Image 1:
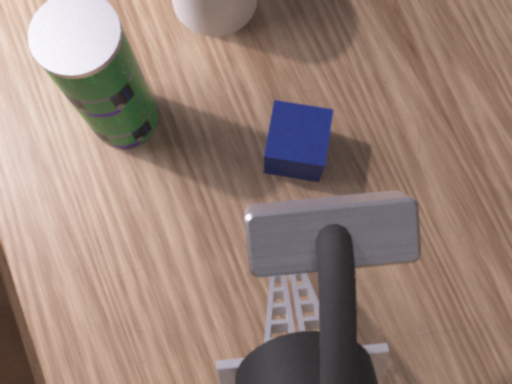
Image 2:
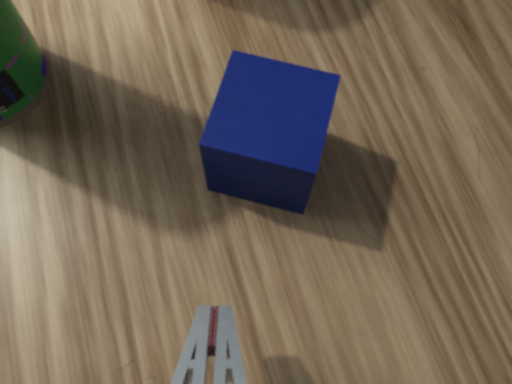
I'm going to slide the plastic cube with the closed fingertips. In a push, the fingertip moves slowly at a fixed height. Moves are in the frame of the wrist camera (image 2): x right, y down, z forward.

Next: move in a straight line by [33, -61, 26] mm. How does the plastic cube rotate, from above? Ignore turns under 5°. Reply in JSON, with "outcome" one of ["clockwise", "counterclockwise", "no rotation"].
{"outcome": "counterclockwise"}

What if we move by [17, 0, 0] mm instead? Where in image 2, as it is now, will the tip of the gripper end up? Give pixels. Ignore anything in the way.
[267, 310]
